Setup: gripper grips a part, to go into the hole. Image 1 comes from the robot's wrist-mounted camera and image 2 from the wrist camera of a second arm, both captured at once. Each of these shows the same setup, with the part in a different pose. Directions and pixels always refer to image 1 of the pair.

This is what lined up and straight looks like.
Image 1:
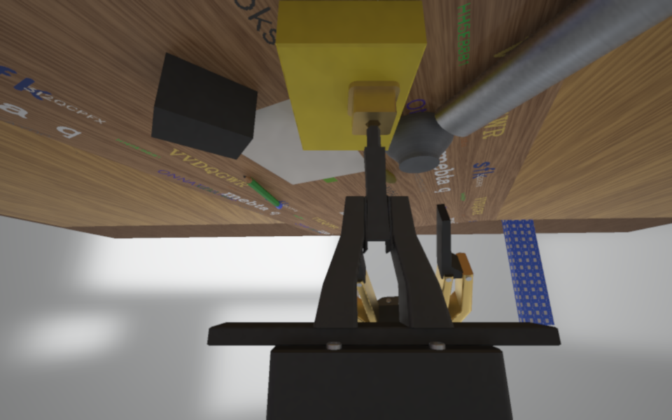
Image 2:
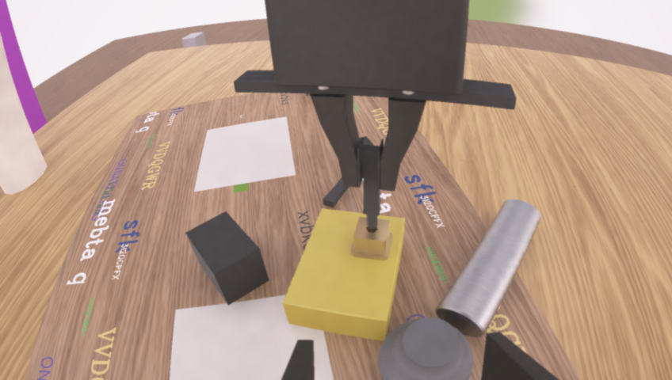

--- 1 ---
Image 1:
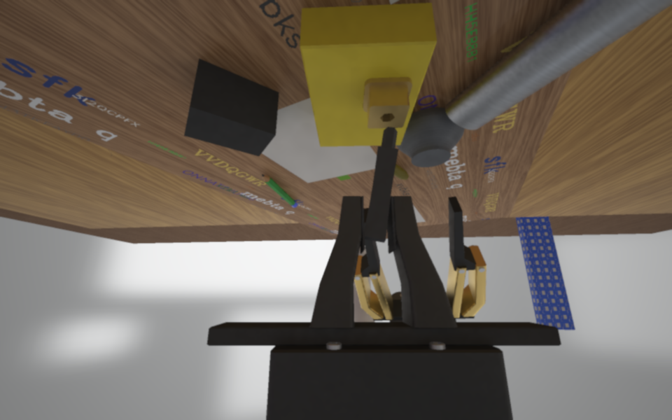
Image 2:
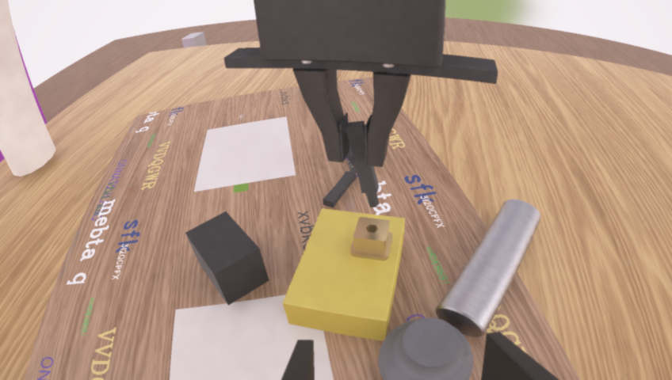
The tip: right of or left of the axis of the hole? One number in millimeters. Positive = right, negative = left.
+1
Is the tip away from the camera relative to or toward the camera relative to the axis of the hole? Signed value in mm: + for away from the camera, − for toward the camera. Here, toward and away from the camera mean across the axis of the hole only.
-7
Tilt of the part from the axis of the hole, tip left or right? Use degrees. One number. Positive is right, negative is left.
+11
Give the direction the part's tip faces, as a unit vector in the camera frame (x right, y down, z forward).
[0.19, -0.94, 0.28]

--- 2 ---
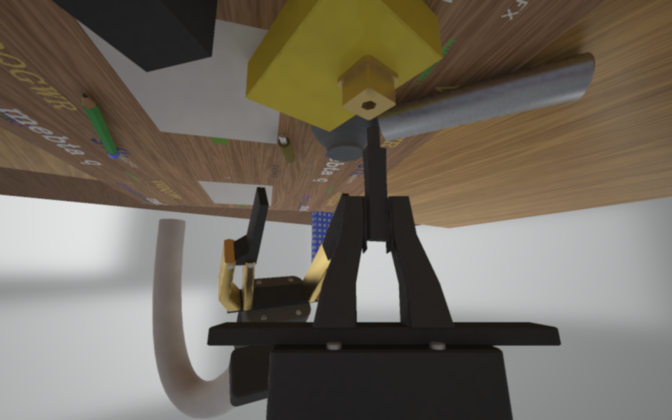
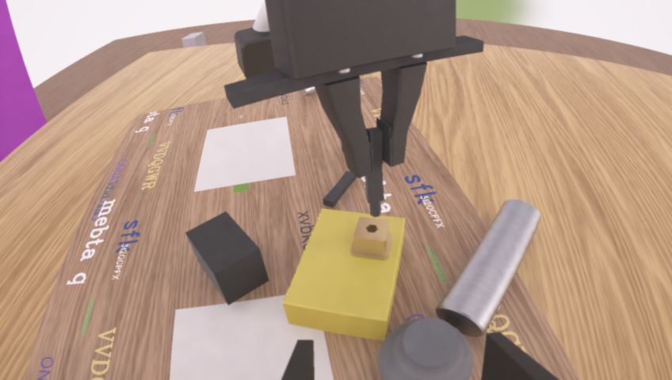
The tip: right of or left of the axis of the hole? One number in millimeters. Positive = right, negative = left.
+2
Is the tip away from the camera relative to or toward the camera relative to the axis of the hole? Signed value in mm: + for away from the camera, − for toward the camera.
+1
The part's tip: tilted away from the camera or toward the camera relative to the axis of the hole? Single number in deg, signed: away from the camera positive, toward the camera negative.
+4
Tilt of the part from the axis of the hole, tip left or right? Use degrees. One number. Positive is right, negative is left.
0
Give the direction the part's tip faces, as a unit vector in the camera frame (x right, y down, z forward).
[0.00, -0.96, 0.27]
